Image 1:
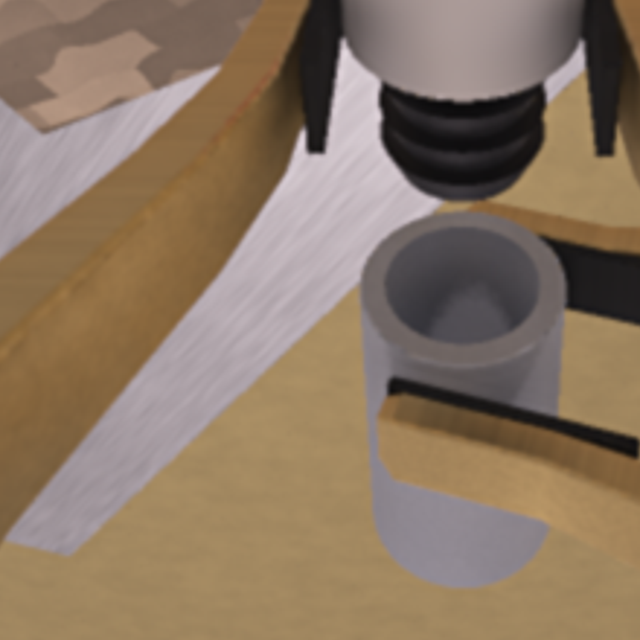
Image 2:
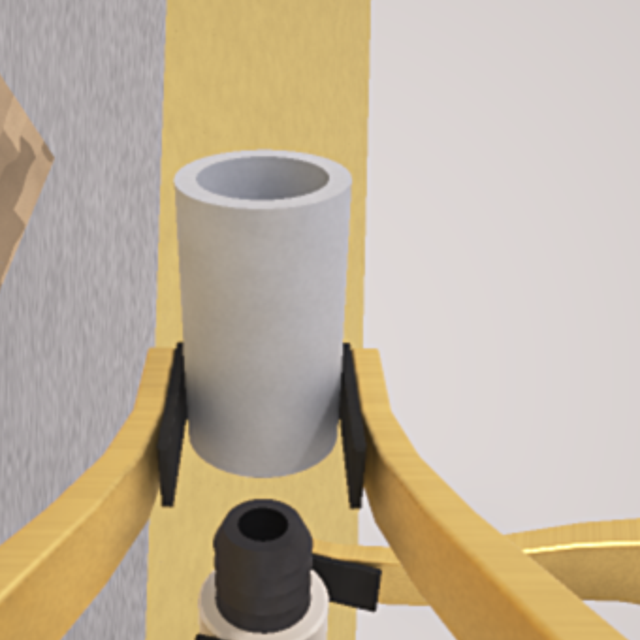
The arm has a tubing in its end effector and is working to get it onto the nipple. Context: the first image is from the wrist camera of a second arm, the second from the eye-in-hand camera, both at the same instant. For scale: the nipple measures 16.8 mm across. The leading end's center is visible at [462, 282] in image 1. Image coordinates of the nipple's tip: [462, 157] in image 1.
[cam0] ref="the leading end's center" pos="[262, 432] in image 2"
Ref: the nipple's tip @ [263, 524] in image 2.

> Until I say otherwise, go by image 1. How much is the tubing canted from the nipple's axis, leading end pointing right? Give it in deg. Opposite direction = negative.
0
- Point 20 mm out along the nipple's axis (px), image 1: [462, 292]
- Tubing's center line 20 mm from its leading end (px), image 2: [262, 317]
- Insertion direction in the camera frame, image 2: [0.01, 0.85, 0.53]
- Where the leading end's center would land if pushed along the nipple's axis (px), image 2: [263, 524]
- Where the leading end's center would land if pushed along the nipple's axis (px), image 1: [462, 157]
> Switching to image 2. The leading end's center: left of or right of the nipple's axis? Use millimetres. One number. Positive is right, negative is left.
0
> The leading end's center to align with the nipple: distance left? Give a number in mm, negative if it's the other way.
0
